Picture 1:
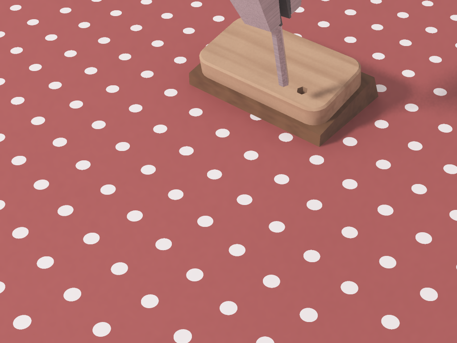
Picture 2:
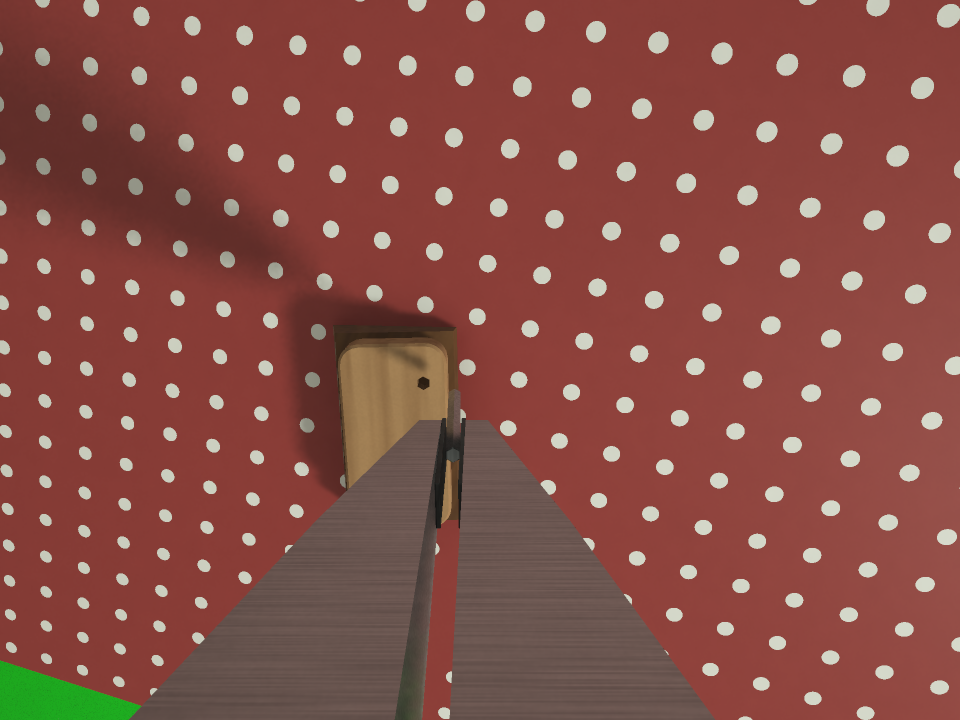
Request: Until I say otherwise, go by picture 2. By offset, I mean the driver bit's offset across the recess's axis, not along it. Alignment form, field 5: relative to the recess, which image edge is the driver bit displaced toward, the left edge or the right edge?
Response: Right edge

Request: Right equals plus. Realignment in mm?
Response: -9 mm

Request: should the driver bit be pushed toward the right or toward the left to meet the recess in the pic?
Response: toward the left
